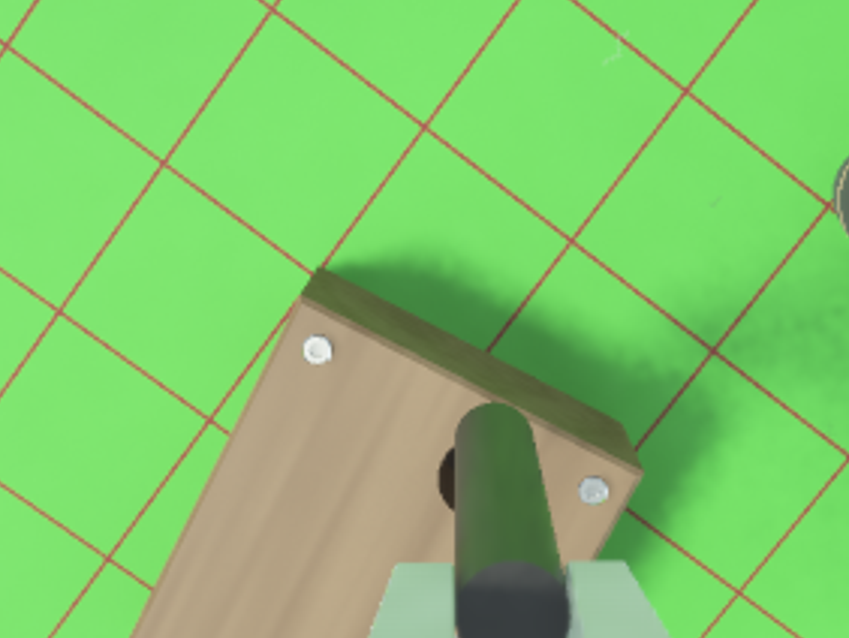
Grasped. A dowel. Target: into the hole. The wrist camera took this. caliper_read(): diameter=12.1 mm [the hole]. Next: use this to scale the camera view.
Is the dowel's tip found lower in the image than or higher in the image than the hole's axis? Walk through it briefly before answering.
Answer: Tip at [494, 441], hole at [480, 479]
Gap along the axis ≈ 24.1 mm
Pushed straight in, it lands at [490, 407]
Its miss has a component of 72.2 px toward the top of the picture
Scale that way ≈ 7.01 px/mm
Offset = 72.2 / 7.01 = 10.3 mm
Answer: Higher
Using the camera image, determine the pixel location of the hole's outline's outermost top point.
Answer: [480, 437]
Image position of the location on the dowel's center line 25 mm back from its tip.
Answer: [498, 485]
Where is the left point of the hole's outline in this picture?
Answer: [437, 479]
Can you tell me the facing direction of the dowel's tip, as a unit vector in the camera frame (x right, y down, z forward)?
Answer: [-0.03, -0.26, 0.97]
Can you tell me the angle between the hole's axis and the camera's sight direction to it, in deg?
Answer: 13
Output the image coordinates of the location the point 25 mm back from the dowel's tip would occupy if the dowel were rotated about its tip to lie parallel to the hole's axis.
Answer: [498, 485]
